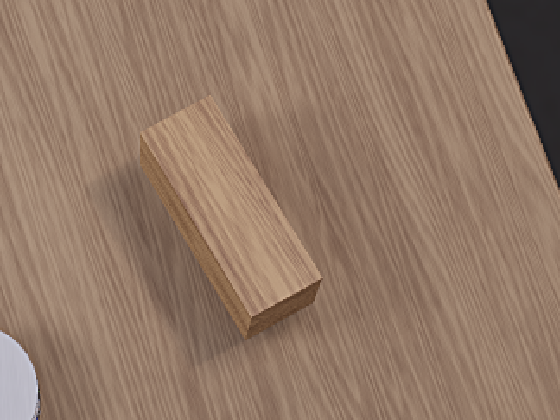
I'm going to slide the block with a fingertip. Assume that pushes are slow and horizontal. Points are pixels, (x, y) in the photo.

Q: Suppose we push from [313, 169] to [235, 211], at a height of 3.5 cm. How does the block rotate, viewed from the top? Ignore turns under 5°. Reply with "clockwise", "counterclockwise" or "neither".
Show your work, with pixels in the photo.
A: In the photo, it goes mostly left.
The center of mass is at [228, 219].
The push's line passes through the center of mass.
Pushing left, through the center of mass, slides it with almost no turn.
Answer: neither
